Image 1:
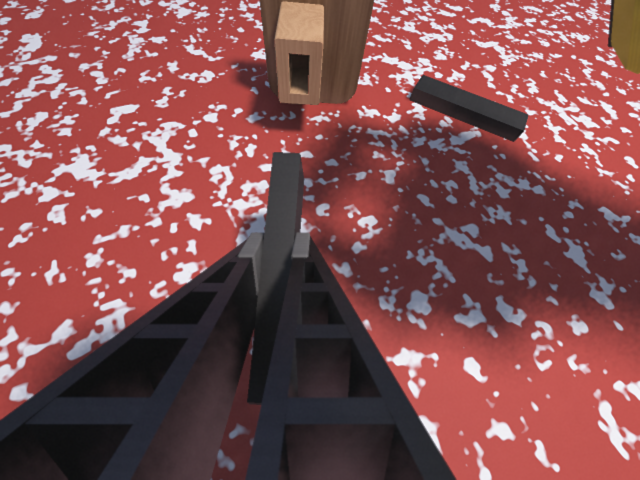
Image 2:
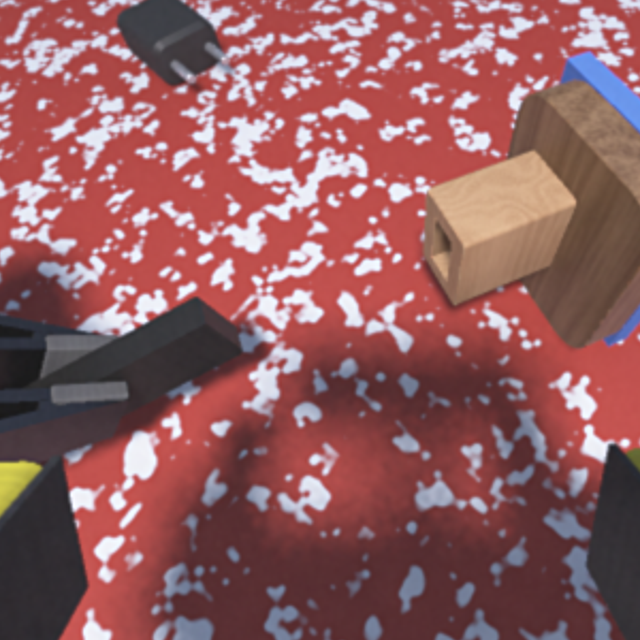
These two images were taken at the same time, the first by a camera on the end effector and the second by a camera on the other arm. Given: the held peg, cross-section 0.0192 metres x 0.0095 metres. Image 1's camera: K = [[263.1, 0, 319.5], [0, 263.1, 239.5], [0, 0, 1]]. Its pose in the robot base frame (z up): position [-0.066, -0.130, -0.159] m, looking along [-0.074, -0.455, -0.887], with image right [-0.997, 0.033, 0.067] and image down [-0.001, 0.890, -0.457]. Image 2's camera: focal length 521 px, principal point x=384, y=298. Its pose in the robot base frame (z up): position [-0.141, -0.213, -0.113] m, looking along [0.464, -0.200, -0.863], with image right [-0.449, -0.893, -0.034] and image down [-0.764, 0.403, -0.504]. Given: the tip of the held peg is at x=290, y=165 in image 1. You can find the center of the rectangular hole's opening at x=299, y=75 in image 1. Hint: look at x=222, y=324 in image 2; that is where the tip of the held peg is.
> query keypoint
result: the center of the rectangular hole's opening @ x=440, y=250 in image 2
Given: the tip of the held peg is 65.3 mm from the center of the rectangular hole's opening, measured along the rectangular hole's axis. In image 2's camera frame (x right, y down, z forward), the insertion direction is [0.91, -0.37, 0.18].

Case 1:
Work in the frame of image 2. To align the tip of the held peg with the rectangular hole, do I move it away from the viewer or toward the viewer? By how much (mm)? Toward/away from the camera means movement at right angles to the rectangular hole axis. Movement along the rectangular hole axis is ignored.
5 mm away
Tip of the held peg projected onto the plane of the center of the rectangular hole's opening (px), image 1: x=299, y=64
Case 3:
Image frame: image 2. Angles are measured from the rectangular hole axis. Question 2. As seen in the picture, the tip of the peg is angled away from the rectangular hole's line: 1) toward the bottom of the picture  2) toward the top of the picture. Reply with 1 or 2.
2
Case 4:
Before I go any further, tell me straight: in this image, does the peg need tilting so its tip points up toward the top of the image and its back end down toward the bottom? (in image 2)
No
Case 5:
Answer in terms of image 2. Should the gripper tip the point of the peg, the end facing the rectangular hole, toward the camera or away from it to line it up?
Away from it
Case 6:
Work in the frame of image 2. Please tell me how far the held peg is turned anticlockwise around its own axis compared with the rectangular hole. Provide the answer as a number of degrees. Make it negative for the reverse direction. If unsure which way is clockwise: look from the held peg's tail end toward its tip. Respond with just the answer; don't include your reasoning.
4
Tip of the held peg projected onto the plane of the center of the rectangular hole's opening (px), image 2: x=442, y=239
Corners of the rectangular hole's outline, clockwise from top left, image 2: x=435, y=217, x=451, y=242, x=446, y=280, x=432, y=256
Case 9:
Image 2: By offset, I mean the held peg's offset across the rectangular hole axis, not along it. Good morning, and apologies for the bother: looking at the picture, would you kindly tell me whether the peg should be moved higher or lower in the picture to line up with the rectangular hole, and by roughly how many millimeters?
Lower, by 3 mm
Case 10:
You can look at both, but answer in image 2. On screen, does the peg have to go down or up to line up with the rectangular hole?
Down
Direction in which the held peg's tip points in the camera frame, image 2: [0.89, -0.46, -0.05]
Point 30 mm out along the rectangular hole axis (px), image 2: x=347, y=287
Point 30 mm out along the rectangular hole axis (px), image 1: x=295, y=115
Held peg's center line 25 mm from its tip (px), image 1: x=284, y=229
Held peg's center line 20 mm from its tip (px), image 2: x=157, y=359
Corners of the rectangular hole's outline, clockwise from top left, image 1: x=288, y=53, x=309, y=55, x=308, y=94, x=290, y=92
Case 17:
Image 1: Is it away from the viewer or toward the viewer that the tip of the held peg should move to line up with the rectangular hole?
Away
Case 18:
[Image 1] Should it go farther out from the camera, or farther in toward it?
Farther out from the camera, 5 mm.
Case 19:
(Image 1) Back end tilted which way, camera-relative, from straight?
Away from the camera.
